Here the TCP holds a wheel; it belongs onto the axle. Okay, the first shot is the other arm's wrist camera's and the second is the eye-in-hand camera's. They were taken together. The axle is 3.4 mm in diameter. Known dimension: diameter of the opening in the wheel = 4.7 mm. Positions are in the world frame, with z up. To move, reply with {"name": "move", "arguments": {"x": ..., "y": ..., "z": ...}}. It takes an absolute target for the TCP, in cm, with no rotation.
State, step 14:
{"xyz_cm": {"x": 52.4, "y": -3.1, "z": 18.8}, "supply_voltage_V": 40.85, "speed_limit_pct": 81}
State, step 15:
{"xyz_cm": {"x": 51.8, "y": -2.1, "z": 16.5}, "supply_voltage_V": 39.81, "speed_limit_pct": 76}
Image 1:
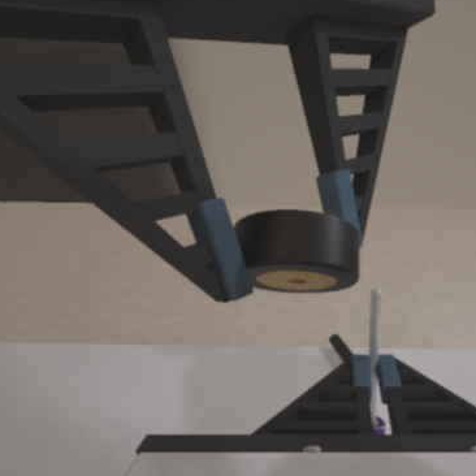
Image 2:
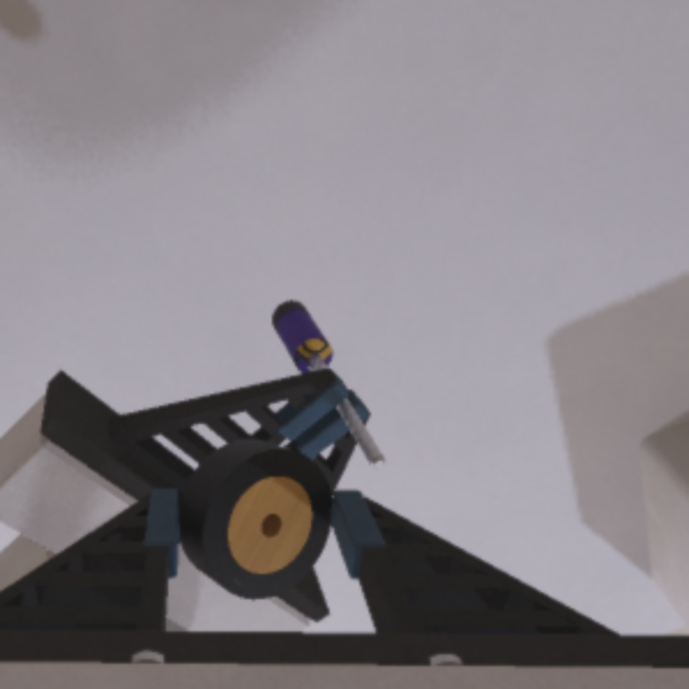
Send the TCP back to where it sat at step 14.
{"name": "move", "arguments": {"x": 52.4, "y": -3.1, "z": 18.8}}
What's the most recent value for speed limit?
76%
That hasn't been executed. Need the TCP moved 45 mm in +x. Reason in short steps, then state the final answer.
Now at {"x": 51.8, "y": -2.1, "z": 16.5}
Move by {"x": 4.5, "y": 0.0, "z": 0.0}
x: 51.8 + 4.5 = 56.3
y: -2.1 + 0.0 = -2.1
z: 16.5 + 0.0 = 16.5
Answer: {"name": "move", "arguments": {"x": 56.3, "y": -2.1, "z": 16.5}}
